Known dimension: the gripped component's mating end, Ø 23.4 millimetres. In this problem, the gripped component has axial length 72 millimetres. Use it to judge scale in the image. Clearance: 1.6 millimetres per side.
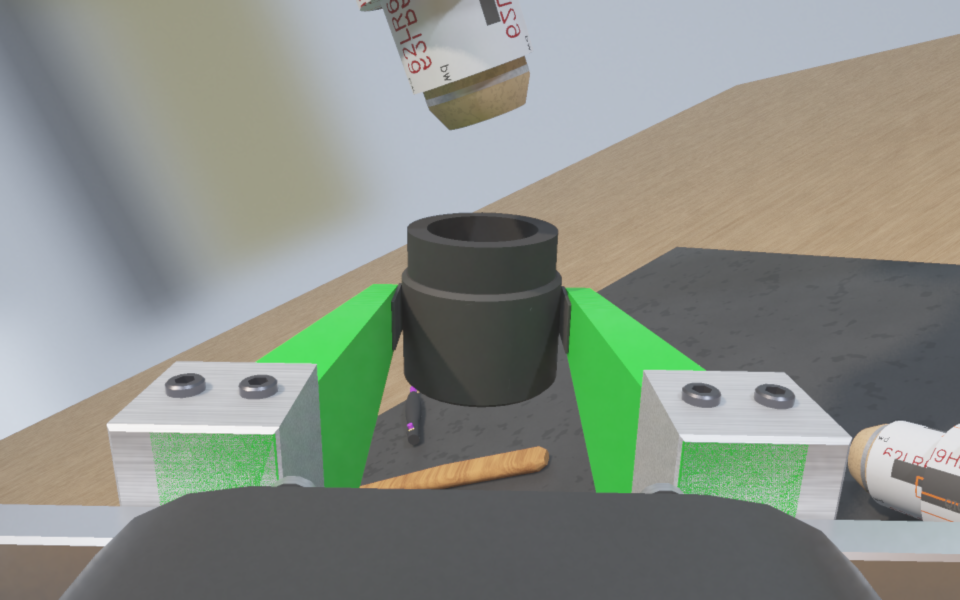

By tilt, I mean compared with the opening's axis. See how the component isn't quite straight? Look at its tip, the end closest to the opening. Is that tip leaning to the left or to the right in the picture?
Right

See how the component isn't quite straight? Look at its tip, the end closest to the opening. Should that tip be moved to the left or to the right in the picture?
Left

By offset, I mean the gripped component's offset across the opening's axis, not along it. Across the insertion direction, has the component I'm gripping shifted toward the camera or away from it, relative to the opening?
It has shifted toward the camera.

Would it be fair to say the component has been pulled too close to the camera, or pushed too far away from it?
pulled
